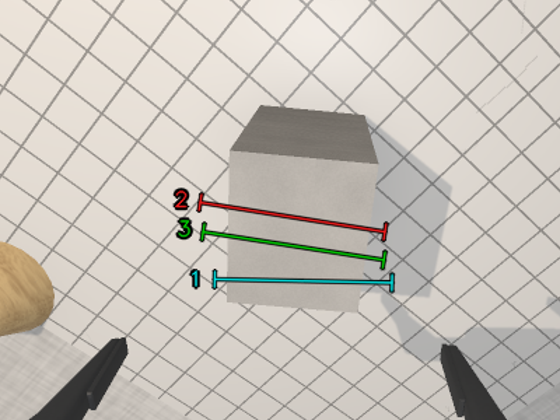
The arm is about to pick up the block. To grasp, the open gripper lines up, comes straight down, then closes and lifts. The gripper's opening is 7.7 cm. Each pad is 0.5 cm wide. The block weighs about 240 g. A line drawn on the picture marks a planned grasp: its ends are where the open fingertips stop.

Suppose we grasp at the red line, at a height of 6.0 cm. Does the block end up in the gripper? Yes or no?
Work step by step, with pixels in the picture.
Open fingertips: [200, 202] and [384, 231]
Way in: clear.
The fingers overlap it by 1.7 cm from their tips.
Width at the pads: 5.3 cm
Once gripped, the pads press on it about 5° from head-on.
Weight: about 240 g
Center of mass: [303, 197], 0.1 cm horizontally from the middle of where it's gripped
The pads can hold that.
Answer: Yes
